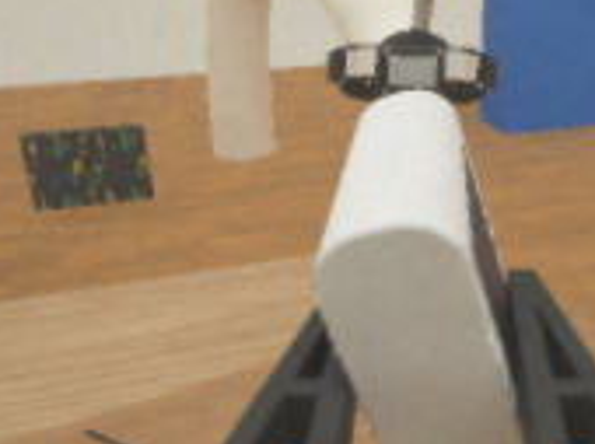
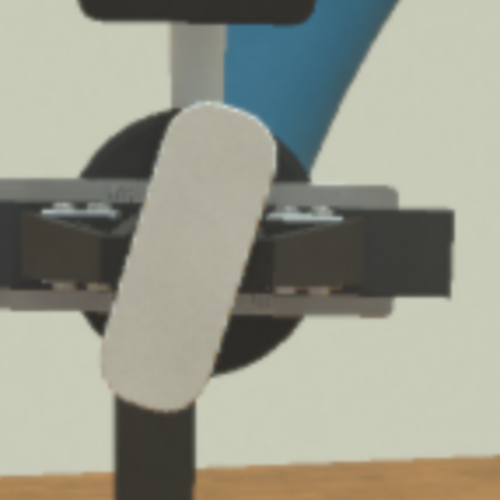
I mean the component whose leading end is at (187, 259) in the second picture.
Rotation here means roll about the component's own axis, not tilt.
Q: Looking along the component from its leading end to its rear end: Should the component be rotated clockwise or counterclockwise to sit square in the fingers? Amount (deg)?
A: counterclockwise, 17°
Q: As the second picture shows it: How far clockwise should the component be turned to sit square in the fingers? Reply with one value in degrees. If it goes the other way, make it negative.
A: -17
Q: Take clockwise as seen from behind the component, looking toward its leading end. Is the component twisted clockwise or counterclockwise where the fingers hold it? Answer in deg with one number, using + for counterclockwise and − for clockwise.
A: 17
